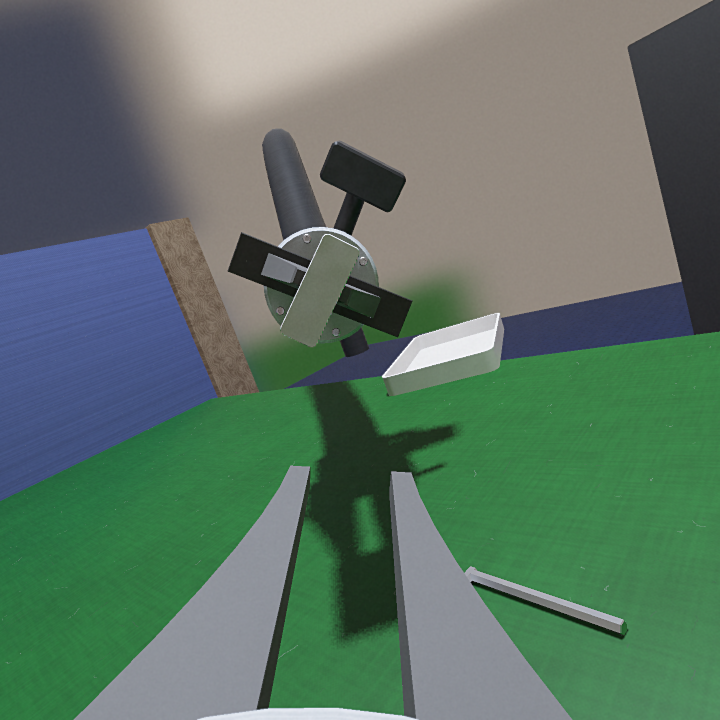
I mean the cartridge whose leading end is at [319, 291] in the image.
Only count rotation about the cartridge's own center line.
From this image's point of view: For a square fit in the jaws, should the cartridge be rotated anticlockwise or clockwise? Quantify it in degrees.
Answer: 4° anticlockwise
